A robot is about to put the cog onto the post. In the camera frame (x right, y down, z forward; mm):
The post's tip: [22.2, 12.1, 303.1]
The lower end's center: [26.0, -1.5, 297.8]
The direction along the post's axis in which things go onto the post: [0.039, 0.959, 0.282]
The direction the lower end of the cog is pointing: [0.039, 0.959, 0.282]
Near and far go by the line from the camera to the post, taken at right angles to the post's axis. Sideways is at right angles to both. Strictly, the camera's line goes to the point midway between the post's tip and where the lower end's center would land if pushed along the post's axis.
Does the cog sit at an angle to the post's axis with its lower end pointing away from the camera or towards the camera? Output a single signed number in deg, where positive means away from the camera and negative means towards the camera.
0
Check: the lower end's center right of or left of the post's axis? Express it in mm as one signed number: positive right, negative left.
+4.5
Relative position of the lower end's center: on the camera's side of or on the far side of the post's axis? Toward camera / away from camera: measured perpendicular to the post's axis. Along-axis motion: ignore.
Camera's side
